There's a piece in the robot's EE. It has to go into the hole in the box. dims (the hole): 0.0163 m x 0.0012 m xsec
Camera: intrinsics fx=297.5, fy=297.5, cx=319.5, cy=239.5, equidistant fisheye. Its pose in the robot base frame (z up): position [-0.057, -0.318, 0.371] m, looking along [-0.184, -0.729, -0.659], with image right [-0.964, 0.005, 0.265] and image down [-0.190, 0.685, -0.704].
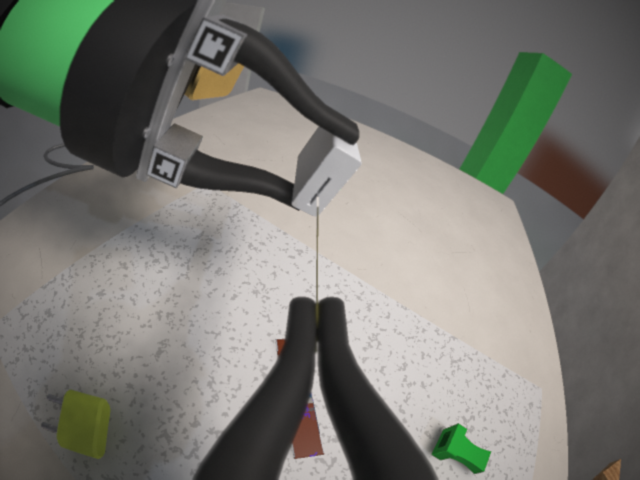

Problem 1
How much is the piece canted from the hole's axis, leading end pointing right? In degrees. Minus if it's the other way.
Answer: 0.0
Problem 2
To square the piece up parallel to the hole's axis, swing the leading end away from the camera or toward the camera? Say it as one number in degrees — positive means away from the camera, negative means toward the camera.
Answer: 0.0
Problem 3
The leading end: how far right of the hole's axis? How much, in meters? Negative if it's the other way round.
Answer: -0.0006
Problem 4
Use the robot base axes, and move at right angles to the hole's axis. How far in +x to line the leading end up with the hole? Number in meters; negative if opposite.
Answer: -0.0002
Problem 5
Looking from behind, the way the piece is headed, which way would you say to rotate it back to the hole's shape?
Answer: Clockwise.
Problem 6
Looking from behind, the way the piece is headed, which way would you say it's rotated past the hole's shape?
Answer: Counterclockwise.
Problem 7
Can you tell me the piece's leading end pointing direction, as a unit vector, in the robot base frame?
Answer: [0.00, -1.00, 0.01]
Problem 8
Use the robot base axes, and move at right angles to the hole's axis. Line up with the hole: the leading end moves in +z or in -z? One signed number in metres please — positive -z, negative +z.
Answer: -0.0017
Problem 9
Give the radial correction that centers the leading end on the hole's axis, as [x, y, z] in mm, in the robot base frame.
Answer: [-0.2, 0.0, 1.7]
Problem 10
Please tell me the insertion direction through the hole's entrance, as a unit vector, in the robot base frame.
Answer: [0.00, -1.00, 0.01]
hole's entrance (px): (319, 191)
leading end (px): (317, 206)
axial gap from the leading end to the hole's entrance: 0.0084 m
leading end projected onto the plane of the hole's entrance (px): (317, 194)
